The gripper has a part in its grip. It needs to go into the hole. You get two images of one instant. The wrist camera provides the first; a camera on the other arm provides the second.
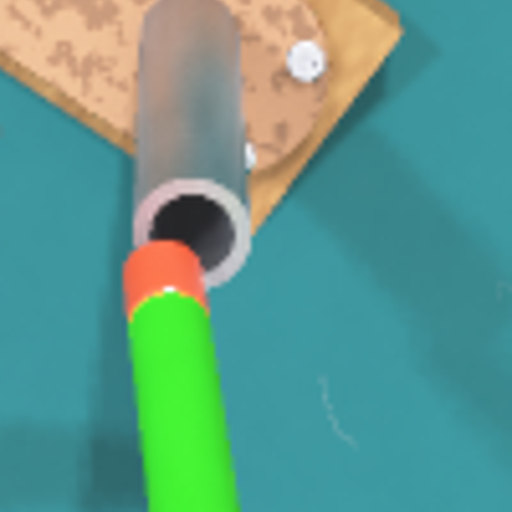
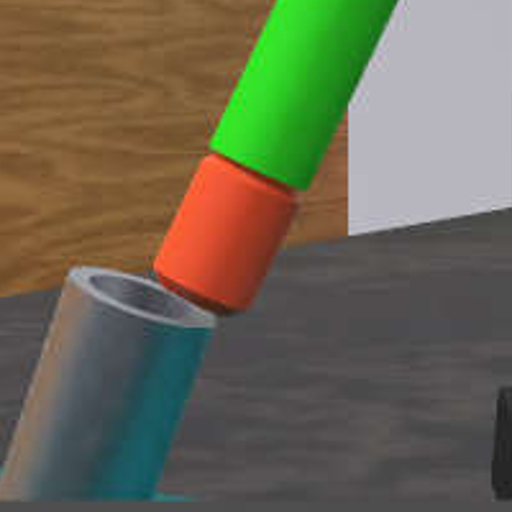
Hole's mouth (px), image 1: (192, 235)
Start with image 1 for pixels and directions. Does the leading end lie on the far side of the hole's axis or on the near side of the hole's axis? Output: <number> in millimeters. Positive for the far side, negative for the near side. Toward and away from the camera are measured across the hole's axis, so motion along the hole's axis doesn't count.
+3
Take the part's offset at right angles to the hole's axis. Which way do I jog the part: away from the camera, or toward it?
toward
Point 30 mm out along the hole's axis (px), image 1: (193, 368)
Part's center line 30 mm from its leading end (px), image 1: (185, 445)
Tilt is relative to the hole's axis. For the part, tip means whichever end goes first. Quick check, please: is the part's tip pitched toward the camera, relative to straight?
Yes
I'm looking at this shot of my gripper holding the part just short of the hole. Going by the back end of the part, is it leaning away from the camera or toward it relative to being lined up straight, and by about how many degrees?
Away from the camera, 7.2°
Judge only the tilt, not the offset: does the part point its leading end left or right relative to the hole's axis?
Left
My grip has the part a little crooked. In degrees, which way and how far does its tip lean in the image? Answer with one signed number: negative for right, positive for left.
4.2°
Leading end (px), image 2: (195, 300)
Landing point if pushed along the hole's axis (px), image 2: (188, 319)
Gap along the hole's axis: 2 mm
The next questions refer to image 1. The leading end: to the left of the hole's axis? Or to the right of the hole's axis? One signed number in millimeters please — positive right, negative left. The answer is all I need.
-3
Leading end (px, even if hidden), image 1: (162, 271)
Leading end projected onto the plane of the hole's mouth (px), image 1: (162, 265)
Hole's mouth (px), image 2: (142, 296)
